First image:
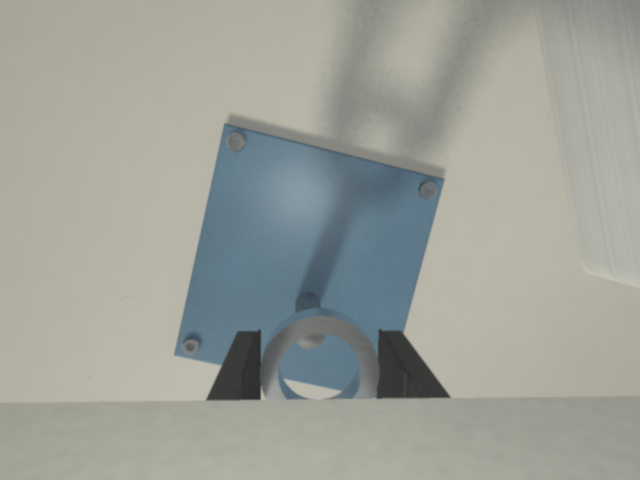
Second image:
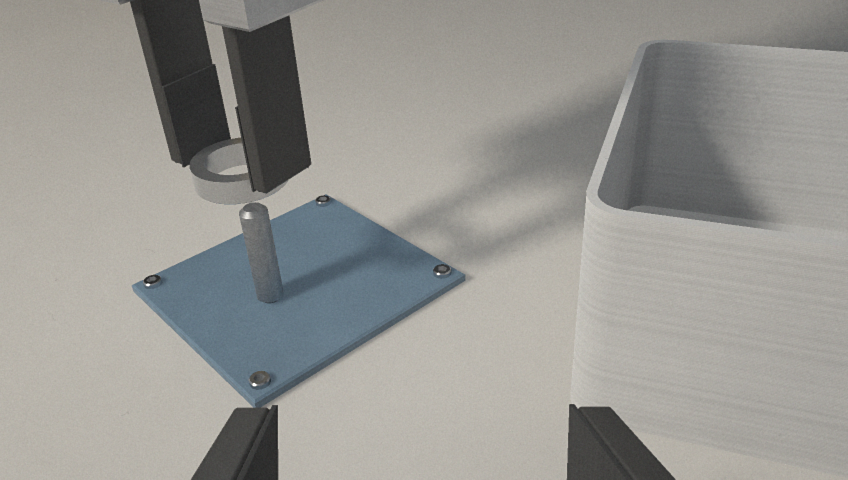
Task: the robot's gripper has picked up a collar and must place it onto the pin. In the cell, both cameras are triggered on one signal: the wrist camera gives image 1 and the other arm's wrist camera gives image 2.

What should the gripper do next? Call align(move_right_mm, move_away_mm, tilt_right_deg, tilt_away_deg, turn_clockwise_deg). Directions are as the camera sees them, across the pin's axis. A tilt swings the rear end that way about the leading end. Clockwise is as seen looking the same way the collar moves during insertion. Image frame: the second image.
align(1.1, 3.4, 0, 0, 0)

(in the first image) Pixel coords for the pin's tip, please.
(309, 335)

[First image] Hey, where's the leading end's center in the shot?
(318, 362)

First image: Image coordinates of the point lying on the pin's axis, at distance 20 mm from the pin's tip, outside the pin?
(311, 364)

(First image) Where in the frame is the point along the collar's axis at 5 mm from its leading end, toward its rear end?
(319, 370)

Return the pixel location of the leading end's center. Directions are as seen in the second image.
(243, 180)

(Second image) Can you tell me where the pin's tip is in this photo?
(252, 207)

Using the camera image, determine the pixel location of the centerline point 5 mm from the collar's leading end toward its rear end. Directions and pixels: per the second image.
(239, 165)

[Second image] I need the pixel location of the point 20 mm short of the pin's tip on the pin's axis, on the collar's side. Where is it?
(240, 148)

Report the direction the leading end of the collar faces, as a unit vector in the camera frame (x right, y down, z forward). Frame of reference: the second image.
[0.05, 0.83, 0.56]

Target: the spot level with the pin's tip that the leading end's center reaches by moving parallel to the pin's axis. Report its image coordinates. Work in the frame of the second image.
(249, 213)

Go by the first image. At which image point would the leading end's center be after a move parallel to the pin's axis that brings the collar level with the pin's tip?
(316, 345)

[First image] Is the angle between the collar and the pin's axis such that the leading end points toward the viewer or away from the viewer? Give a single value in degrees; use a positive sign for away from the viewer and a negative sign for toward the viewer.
0

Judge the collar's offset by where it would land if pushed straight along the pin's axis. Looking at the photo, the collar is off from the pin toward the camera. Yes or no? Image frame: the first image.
No

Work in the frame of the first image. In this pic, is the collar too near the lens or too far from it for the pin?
Too far
